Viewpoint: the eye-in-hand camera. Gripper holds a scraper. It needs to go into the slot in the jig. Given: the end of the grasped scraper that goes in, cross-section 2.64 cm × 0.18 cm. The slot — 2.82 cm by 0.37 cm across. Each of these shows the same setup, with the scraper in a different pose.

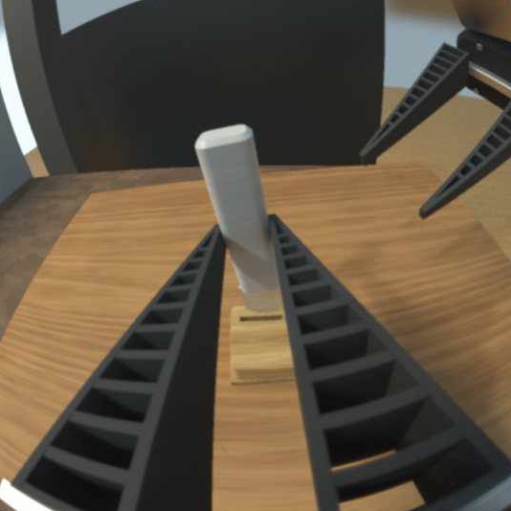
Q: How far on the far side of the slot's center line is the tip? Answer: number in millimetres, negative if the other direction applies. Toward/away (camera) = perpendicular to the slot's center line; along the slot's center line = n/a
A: +1.0

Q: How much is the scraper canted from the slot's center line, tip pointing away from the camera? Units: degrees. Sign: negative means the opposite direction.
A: +0.7
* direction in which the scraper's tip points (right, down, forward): [0.15, 0.81, 0.57]

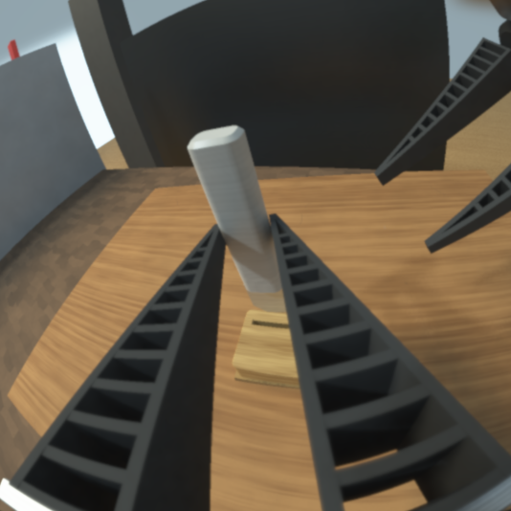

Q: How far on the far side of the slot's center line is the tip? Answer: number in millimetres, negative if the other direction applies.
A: -1.8

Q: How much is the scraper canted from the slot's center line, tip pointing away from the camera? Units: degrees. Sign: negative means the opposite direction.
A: -2.1
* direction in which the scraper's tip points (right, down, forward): [0.22, 0.80, 0.56]

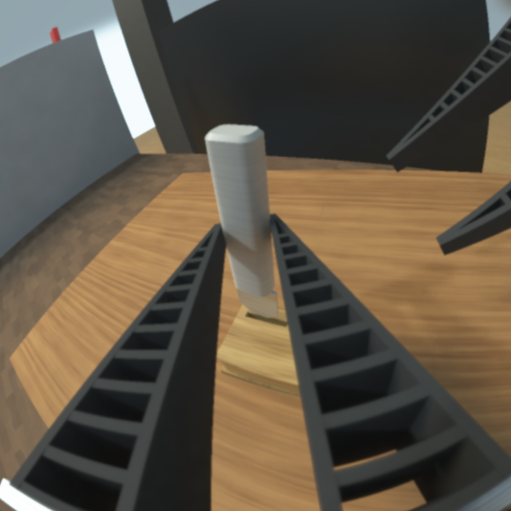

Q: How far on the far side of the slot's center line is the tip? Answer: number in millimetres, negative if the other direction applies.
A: +2.9

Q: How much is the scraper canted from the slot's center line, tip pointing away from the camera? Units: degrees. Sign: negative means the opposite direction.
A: -0.6
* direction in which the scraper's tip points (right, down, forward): [0.07, 0.83, 0.55]

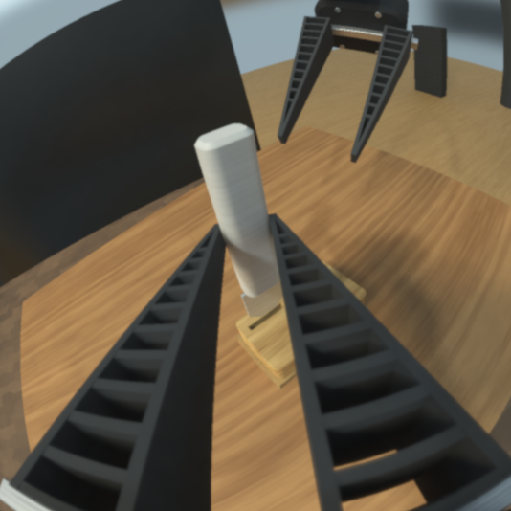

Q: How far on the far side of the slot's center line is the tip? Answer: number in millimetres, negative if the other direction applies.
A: -2.6

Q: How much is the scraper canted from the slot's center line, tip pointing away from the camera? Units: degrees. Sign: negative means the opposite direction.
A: +0.1
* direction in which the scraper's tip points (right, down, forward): [0.15, 0.81, 0.57]

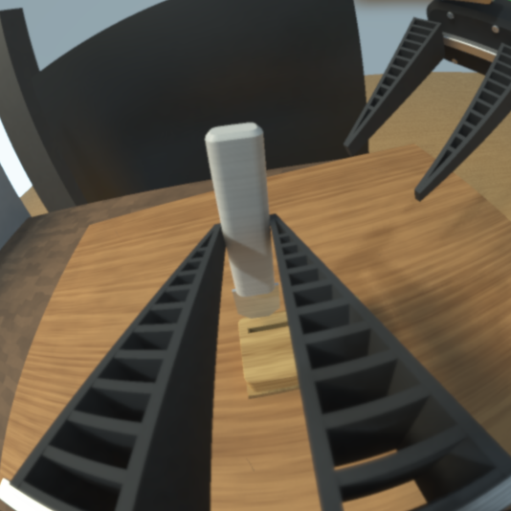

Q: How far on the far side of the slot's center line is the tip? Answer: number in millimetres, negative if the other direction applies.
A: +5.2

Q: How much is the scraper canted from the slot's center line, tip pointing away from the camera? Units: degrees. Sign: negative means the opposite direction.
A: -1.3
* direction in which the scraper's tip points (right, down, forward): [0.07, 0.84, 0.53]

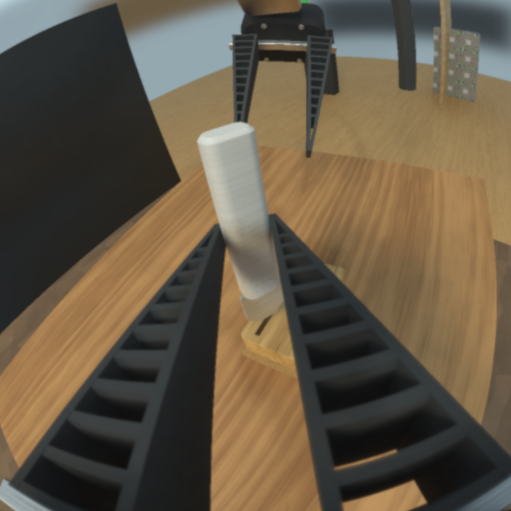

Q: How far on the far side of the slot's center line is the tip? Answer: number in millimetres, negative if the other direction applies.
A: -7.4

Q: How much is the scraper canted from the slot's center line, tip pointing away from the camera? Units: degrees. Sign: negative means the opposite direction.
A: -1.9
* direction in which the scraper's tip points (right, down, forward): [0.14, 0.84, 0.53]

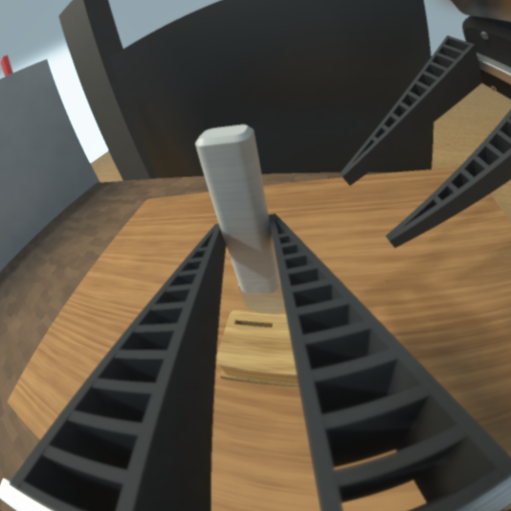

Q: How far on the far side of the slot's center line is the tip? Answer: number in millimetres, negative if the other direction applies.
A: -10.0

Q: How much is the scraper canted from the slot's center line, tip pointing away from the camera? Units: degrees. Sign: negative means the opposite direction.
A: 0.0
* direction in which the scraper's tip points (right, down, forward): [0.15, 0.82, 0.56]

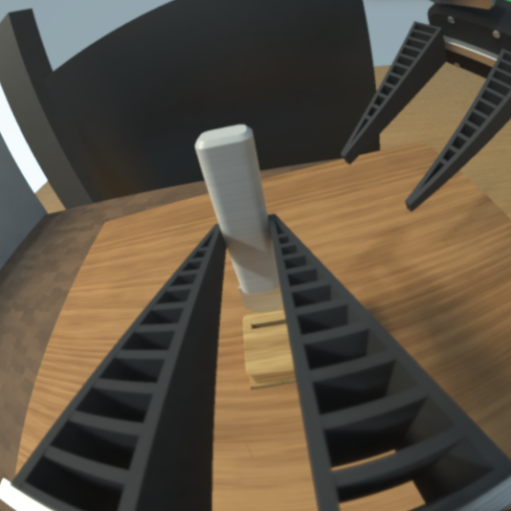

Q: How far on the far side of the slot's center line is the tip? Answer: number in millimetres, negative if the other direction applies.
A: 0.0

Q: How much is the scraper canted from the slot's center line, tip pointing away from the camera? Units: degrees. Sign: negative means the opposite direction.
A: 0.0
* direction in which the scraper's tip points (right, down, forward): [0.15, 0.81, 0.57]
